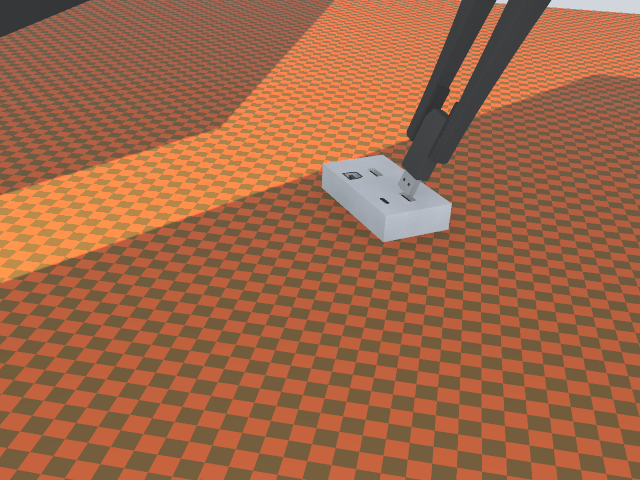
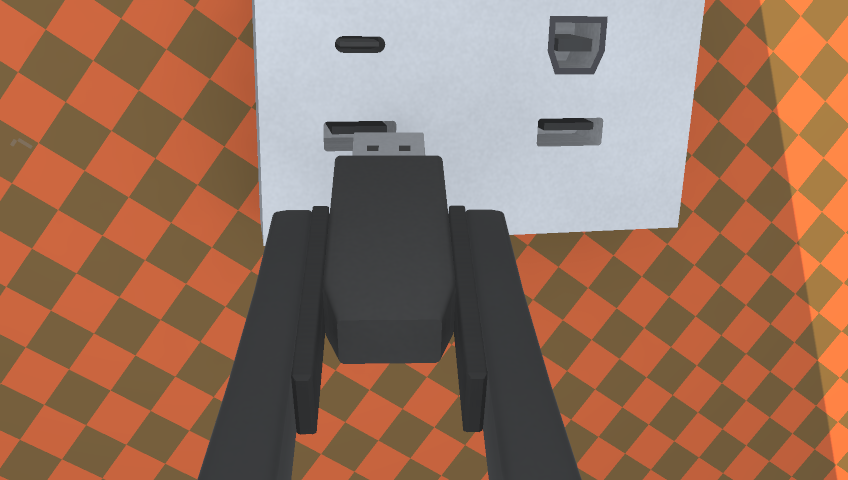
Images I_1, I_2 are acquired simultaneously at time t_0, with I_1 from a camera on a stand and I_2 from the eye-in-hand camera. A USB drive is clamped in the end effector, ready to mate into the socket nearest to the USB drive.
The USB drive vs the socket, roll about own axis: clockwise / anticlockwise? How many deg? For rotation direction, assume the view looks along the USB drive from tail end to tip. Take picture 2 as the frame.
2° anticlockwise
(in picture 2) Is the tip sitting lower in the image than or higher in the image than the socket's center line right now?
Lower
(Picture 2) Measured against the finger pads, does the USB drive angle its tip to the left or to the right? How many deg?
0°
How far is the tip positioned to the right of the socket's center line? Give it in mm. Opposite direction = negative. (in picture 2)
4.7
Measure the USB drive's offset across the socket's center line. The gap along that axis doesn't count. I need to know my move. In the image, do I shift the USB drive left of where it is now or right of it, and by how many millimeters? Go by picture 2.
Left of it, 4.7 mm
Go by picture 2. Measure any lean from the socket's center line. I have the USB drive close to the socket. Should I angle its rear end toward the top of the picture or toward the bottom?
Top
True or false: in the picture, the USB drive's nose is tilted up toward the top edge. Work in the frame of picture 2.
True
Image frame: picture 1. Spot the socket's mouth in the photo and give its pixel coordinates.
[407, 196]
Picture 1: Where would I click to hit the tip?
[405, 190]
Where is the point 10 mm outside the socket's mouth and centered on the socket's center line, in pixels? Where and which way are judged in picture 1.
[409, 181]
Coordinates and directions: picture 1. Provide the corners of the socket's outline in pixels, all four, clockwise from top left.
[398, 193], [405, 191], [417, 200], [409, 201]
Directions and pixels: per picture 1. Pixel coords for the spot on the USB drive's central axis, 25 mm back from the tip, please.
[424, 154]
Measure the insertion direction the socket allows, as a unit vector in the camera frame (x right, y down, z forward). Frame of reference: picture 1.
[-0.04, 0.88, 0.47]
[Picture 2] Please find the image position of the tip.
[388, 143]
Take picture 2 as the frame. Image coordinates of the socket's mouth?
[360, 136]
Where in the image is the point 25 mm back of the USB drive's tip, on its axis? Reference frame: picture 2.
[389, 225]
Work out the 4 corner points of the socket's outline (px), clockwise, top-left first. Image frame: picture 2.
[323, 121], [396, 120], [395, 149], [323, 151]
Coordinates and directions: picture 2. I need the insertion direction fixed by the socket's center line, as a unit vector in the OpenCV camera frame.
[-0.22, -0.31, 0.93]
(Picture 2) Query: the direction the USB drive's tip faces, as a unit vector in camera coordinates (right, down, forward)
[-0.04, -0.59, 0.81]
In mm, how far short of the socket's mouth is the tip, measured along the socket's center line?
1.7 mm
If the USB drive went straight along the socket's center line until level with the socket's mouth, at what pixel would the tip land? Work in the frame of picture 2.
[387, 141]
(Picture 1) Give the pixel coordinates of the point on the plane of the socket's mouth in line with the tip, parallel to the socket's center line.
[404, 193]
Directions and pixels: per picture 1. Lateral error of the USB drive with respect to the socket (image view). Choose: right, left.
Left
